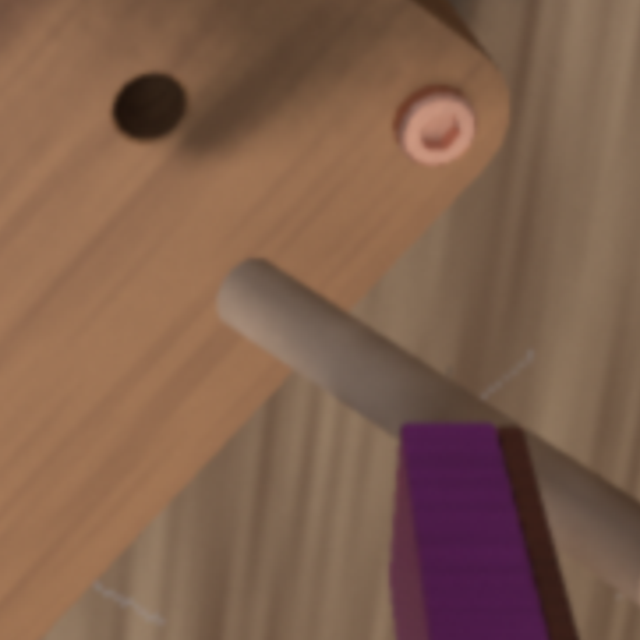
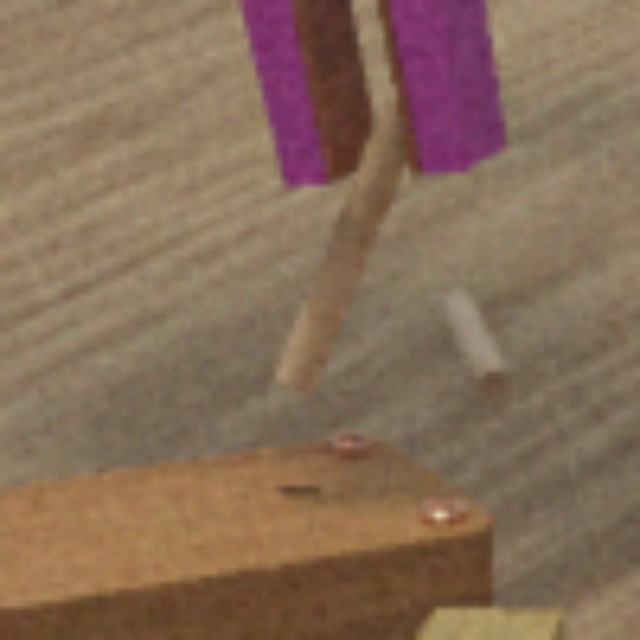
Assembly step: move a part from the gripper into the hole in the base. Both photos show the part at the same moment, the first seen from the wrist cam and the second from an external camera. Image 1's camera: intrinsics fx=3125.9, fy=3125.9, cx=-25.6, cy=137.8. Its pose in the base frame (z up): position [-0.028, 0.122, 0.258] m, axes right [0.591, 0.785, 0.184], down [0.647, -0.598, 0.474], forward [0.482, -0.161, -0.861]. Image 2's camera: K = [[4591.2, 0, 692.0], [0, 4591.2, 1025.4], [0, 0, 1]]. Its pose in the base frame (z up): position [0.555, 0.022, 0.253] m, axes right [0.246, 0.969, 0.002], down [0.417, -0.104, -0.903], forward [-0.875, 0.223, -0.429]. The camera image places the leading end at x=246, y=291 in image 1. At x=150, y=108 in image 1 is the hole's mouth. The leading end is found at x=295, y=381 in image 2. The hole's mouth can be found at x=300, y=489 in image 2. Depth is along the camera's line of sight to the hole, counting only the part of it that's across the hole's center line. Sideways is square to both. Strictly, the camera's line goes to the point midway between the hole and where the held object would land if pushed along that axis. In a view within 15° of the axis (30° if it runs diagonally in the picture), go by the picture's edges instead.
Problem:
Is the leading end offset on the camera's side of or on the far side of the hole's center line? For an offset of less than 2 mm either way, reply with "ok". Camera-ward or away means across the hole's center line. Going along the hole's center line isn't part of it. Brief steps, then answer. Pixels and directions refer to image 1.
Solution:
Image 1: leading end at x=246, y=291, hole at x=150, y=108
Image 2: leading end at x=295, y=381, hole at x=300, y=489
Let g be the gap along the axis, d the offset away from image 1's camera, and s the offset to the right in image 1
s ≈ 0.2 mm
In image 1 it looks 12.5 mm out along the axis: 0.52 g + 0.85 d = 12.5
In image 2 it looks 11.7 mm out along the axis: 0.95 g - 0.32 d - 0.02 s = 11.7
Solving: g = 14.3 mm, d = 5.9 mm
Answer: far side
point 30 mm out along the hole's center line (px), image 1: x=276, y=360
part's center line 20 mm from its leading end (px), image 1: x=472, y=441
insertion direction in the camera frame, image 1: [-0.18, -0.47, 0.86]
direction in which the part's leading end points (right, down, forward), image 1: [-0.57, -0.38, 0.73]
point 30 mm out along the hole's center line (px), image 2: x=291, y=225
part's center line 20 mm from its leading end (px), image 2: x=359, y=224
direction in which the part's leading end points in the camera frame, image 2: [-0.38, 0.76, 0.52]
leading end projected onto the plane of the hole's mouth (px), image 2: x=300, y=507
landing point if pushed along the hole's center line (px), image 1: x=188, y=177
